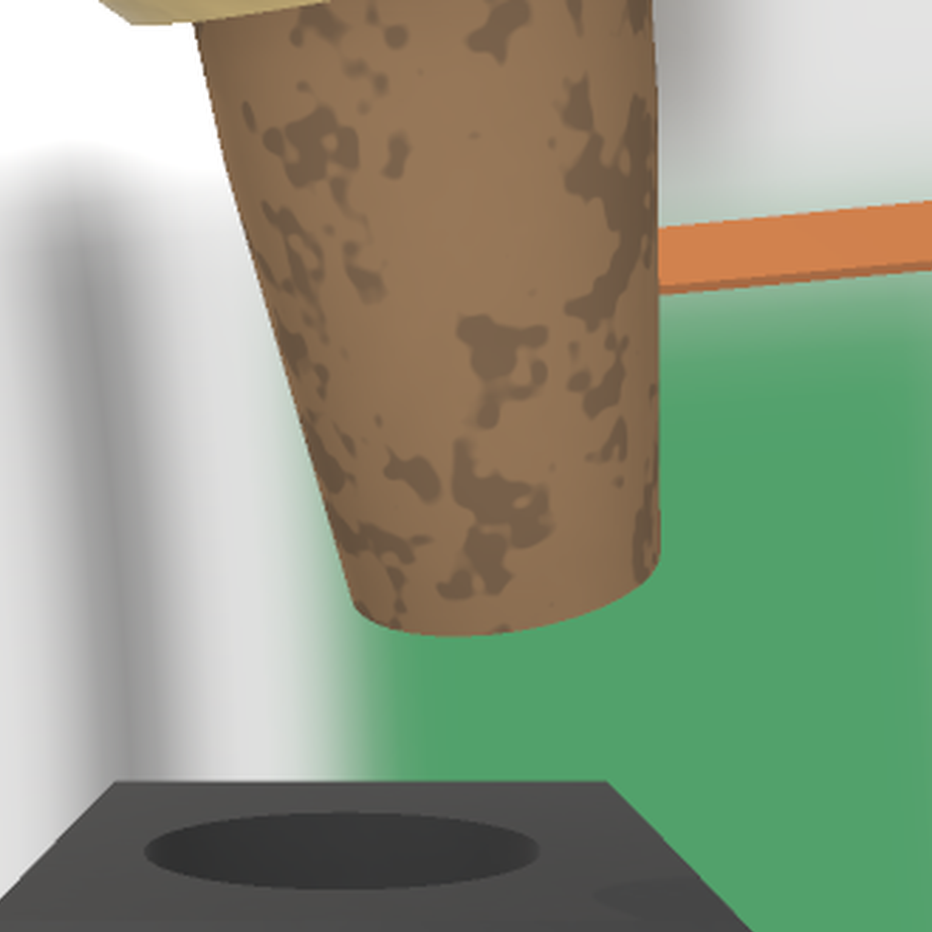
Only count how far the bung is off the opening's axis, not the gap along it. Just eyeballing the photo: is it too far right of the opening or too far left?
It's too far right.

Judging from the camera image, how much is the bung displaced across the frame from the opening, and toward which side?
6.6 mm toward the right

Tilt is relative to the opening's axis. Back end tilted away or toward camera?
toward

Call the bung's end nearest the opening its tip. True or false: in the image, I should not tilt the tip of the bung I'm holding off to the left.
False

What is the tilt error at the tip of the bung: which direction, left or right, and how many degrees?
Right, 9°

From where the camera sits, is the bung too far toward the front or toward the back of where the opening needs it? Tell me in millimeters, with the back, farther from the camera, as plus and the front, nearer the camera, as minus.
+1.4 mm
